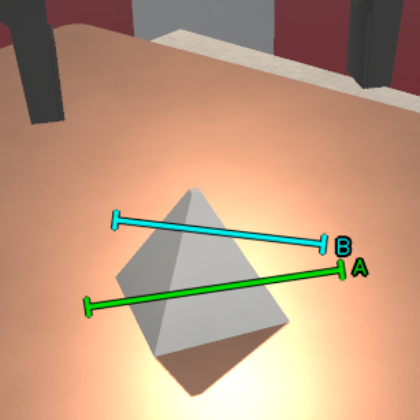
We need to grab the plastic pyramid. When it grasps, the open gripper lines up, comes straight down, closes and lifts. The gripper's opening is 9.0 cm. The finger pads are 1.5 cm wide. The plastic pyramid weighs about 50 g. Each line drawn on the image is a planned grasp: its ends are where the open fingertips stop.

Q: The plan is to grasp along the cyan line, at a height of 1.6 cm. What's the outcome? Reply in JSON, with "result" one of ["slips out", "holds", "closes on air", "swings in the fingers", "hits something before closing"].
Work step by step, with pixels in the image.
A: Open fingertips: (115, 220) and (323, 244)
Way in: clear.
The fingers overlap it by 1.1 cm from their tips.
They meet a corner or a slope.
That's too steep for friction to hold.
Answer: {"result": "slips out"}
